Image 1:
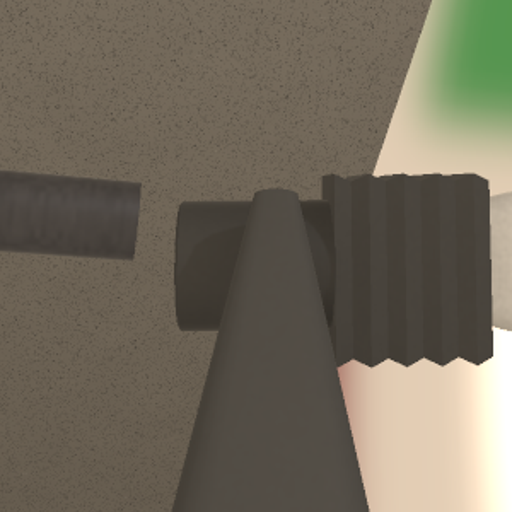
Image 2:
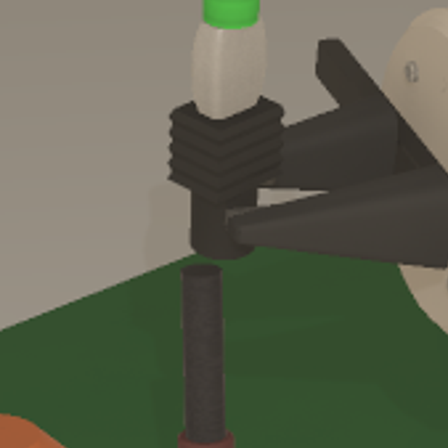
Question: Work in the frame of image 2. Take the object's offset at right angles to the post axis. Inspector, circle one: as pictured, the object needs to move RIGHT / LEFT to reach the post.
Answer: Left

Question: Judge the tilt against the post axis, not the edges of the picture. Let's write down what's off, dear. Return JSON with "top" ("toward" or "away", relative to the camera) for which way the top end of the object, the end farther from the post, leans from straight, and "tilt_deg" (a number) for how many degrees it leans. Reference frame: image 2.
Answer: {"top": "toward", "tilt_deg": 11}

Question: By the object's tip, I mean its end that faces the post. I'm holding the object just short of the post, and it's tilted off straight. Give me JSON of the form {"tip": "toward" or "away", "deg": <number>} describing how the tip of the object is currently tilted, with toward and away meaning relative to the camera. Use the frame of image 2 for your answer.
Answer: {"tip": "away", "deg": 11}

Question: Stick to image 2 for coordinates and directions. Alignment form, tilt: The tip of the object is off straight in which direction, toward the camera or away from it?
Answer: The tip is off straight by 11° away from the camera.

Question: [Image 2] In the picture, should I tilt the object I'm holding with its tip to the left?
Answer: No

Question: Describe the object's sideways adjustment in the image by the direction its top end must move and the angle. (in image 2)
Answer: Left, 3°

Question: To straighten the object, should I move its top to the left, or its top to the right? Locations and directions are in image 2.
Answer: Top to the left

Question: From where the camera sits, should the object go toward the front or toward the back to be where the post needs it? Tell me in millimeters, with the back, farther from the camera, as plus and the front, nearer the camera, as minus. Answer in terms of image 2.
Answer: -1.5 mm
